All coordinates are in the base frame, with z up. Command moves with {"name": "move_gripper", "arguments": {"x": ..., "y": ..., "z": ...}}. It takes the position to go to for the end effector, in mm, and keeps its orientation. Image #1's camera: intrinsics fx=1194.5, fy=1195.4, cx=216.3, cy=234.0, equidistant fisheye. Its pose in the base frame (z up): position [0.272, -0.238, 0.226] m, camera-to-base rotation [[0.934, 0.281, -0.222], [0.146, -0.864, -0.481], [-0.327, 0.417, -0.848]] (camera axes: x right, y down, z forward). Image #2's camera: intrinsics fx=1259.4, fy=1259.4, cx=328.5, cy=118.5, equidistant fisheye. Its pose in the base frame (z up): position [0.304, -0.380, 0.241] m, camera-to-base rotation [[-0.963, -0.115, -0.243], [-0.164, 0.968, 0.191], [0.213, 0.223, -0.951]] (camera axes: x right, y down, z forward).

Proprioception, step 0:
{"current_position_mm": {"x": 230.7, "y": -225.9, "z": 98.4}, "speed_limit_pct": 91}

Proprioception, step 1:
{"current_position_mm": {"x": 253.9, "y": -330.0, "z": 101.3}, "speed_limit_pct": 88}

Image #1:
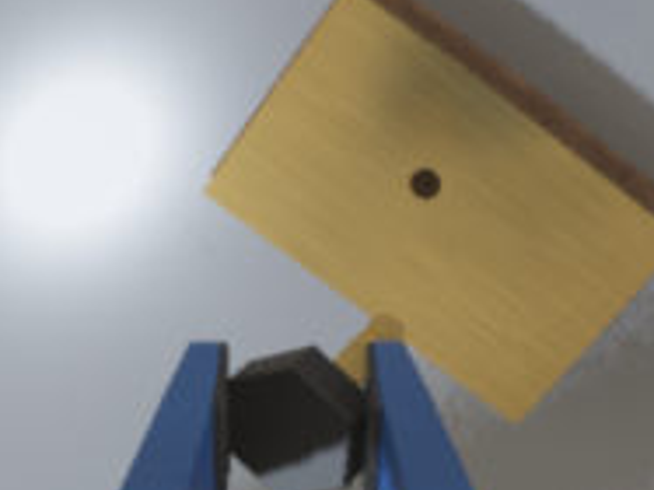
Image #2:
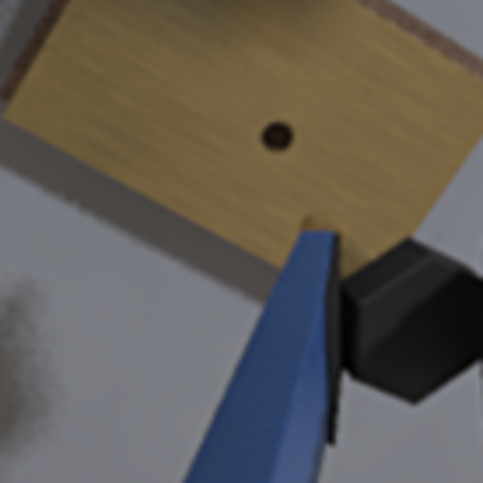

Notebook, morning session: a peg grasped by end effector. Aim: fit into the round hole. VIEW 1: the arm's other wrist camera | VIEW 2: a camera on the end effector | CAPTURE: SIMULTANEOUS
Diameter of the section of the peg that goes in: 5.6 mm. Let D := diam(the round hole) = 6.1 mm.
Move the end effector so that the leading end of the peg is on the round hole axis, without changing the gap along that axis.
{"name": "move_gripper", "arguments": {"x": 252.4, "y": -324.2, "z": 100.7}}
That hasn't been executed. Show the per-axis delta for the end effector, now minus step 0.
{"x": 23.2, "y": -104.1, "z": 2.9}
